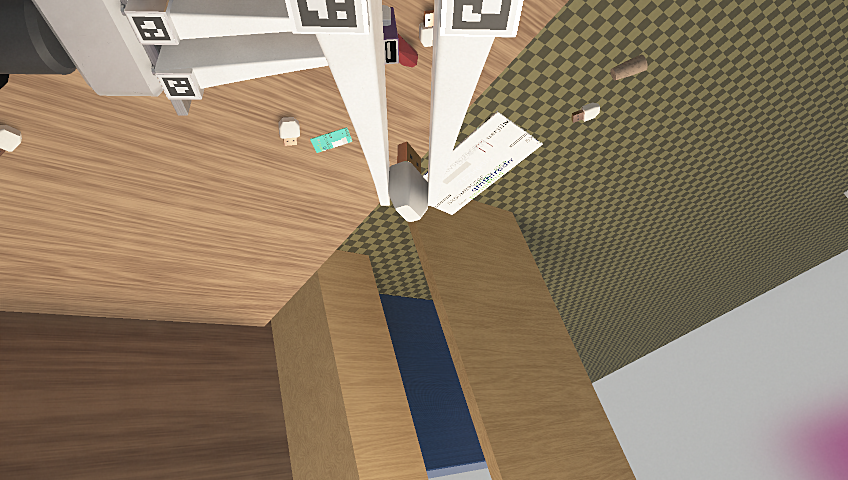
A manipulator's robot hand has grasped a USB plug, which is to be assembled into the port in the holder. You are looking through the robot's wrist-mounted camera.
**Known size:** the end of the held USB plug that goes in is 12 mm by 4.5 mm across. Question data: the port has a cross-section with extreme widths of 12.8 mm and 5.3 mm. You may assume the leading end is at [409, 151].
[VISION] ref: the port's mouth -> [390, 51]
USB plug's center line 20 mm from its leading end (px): [408, 191]
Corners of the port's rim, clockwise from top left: [384, 41], [395, 40], [396, 62], [385, 62]
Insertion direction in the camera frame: [-0.13, -0.86, 0.49]
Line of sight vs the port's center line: 41°
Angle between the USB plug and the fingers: 90°
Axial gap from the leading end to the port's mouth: 66.3 mm
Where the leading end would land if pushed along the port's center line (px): [393, 41]
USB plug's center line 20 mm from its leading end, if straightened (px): [415, 191]

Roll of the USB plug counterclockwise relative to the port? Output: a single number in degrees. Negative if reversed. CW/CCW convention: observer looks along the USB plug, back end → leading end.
29

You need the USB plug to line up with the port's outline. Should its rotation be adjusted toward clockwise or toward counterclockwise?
It should be adjusted toward clockwise.

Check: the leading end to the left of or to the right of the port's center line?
Right

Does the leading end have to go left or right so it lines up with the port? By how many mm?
Left, 1.9 mm

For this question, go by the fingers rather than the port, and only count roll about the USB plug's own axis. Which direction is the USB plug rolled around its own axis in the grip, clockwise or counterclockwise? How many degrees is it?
Counterclockwise, 29°

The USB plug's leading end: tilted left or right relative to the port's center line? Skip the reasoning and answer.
Right

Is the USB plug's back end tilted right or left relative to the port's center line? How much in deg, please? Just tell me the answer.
Left, 7°

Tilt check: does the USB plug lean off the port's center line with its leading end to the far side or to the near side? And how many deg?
Far side, 1°

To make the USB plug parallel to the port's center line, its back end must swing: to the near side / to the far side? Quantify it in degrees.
Far side, 1°

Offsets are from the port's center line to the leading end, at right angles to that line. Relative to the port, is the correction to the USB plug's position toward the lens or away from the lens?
Away from the lens

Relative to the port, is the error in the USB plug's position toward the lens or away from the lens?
Toward the lens
